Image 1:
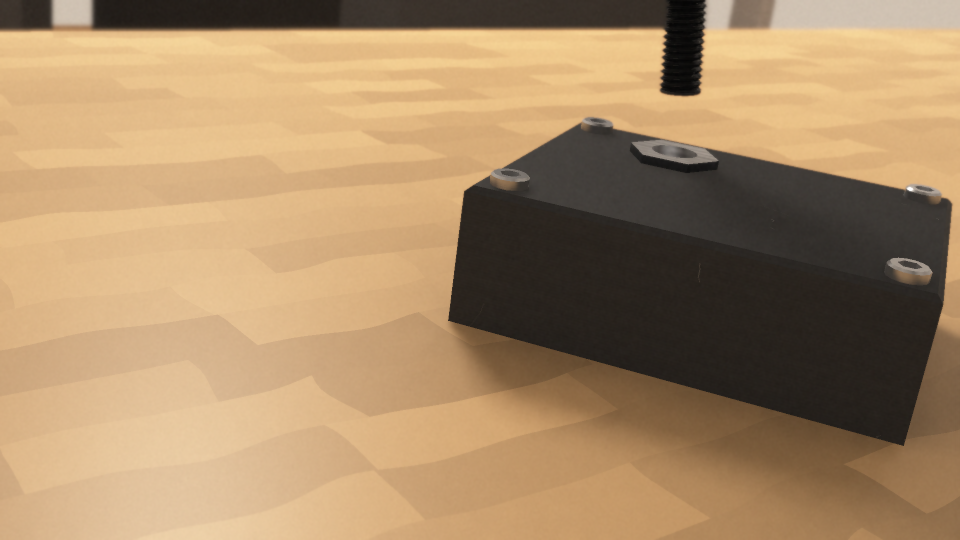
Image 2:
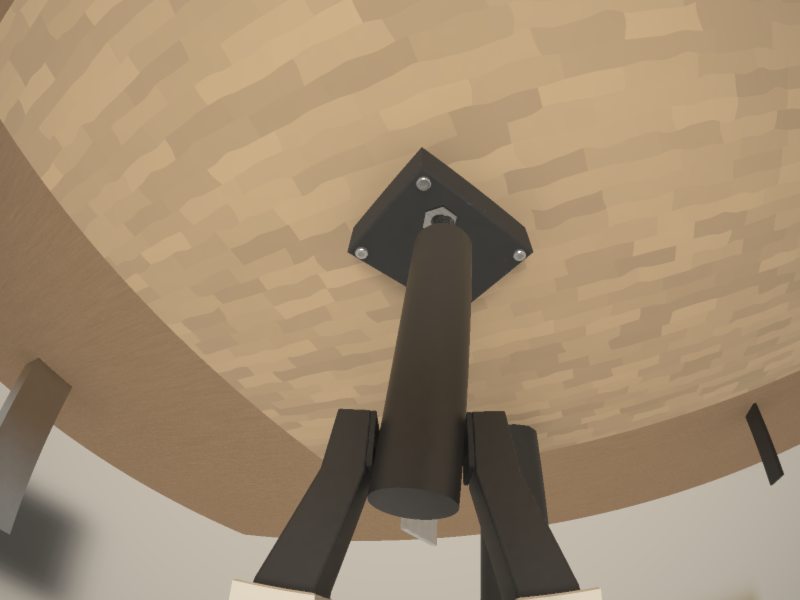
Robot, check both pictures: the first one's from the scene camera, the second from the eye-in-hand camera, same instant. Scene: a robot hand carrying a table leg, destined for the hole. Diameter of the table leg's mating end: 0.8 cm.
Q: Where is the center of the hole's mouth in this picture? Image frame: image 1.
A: (674, 151)
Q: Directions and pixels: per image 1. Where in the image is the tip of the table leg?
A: (680, 92)
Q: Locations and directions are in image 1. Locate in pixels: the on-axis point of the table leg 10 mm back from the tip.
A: (683, 38)
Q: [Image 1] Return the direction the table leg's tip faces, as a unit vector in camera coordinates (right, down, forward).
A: [-0.02, 0.95, 0.32]
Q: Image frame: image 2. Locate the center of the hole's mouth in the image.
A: (439, 222)
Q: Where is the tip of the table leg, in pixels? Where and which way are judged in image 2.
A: (445, 222)
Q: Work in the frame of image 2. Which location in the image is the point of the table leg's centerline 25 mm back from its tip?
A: (442, 254)
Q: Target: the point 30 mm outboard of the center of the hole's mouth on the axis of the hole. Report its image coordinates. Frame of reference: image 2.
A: (441, 262)
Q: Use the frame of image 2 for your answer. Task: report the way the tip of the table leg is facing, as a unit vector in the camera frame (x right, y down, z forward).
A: [0.14, -0.65, 0.75]
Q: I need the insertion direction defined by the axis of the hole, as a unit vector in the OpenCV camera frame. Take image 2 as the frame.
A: [0.05, -0.69, 0.72]
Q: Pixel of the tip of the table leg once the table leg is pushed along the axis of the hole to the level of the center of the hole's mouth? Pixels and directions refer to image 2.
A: (444, 211)
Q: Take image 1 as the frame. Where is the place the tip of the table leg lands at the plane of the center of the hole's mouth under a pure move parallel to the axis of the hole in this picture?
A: (670, 143)
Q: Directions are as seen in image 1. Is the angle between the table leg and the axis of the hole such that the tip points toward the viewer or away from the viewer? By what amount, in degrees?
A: 0.6° toward
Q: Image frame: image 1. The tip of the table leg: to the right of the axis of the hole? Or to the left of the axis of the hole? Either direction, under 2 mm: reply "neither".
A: neither
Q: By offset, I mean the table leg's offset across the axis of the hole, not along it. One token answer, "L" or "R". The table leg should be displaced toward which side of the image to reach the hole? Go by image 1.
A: R
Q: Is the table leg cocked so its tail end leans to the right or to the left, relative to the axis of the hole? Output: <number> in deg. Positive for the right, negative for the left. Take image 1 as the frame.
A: -6.1
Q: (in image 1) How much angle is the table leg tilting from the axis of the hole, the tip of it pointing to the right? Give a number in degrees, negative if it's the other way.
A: 6.1
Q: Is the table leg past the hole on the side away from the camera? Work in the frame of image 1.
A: Yes
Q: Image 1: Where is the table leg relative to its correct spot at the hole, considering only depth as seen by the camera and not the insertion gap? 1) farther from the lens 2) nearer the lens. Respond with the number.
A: 1
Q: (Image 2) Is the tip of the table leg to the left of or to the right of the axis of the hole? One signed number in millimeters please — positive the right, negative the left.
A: 3
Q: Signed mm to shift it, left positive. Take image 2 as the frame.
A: 3 mm
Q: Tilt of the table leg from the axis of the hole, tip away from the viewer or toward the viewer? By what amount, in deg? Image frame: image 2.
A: 3.8° away
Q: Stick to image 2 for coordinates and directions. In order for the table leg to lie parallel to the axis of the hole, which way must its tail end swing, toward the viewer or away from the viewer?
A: Away
